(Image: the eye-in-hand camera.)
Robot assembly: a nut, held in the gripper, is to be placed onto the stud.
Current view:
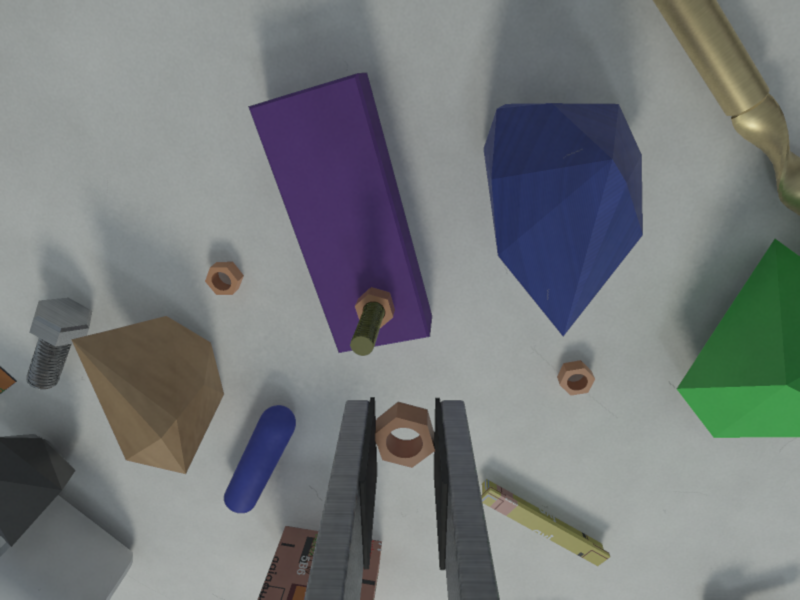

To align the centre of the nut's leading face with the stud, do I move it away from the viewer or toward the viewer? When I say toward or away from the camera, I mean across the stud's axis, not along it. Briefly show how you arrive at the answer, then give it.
Leading end at x=405, y=425, stud at x=361, y=346
Gap along the axis ≈ 30.5 mm
Pushed straight on, it lands at x=418, y=341
Its miss has a component of 18.7 px toward the viewer
Scale that way ≈ 3.53 px/mm
Offset = 18.7 / 3.53 = 5.3 mm
Final answer: Away

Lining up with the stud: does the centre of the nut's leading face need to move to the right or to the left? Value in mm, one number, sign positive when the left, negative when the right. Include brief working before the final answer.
Leading end at x=405, y=425, stud at x=361, y=346
Gap along the axis ≈ 30.5 mm
Pushed straight on, it lands at x=418, y=341
Its miss has a component of 53.8 px to the right
Scale that way ≈ 4.13 px/mm
Offset = 53.8 / 4.13 = 13.0 mm
Final answer: 13.0
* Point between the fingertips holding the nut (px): x=405, y=436
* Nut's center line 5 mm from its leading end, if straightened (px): x=402, y=444
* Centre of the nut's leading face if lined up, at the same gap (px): x=332, y=429
